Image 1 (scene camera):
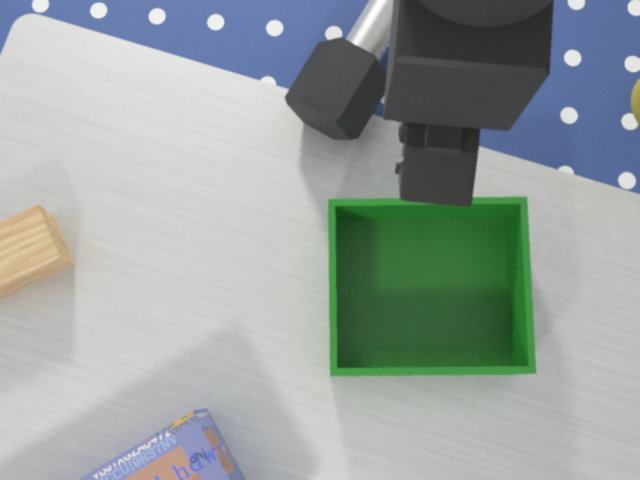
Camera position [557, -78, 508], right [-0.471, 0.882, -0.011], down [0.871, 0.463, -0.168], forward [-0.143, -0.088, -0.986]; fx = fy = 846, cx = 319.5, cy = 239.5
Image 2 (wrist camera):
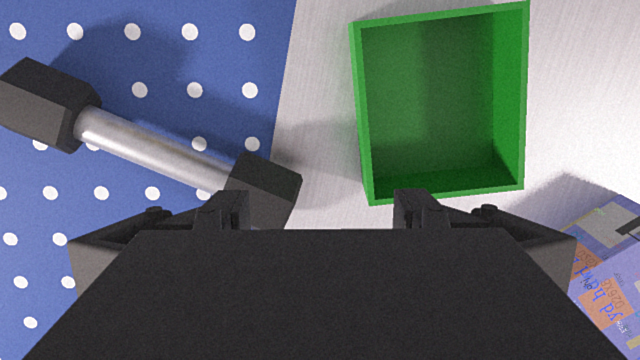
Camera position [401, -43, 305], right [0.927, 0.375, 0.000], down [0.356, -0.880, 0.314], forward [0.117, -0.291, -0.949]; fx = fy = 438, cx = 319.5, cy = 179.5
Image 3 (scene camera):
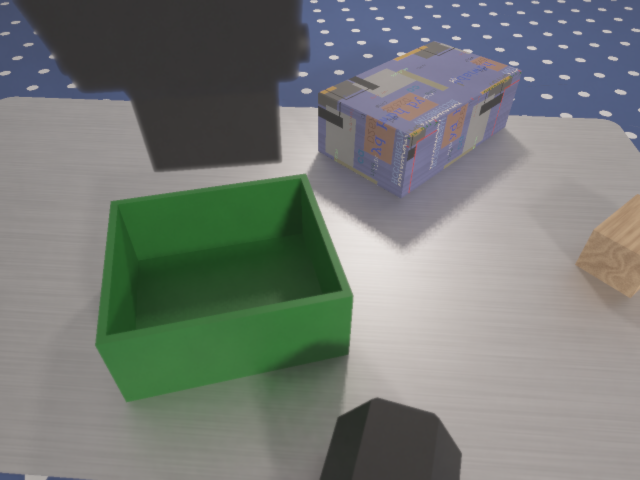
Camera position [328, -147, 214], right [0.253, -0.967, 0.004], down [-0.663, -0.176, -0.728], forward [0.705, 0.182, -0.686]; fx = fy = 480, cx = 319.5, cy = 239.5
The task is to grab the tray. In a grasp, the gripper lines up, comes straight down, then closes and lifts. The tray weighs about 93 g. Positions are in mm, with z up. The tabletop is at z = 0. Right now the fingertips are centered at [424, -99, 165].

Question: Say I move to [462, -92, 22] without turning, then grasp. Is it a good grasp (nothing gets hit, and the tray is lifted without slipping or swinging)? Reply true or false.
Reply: true

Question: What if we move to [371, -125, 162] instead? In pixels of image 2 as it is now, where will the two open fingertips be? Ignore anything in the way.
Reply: [85, 228] and [222, 227]

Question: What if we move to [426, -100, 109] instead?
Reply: [271, 175] and [376, 174]

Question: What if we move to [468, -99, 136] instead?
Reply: [360, 228] and [477, 227]

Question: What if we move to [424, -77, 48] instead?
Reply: [293, 108] and [376, 107]
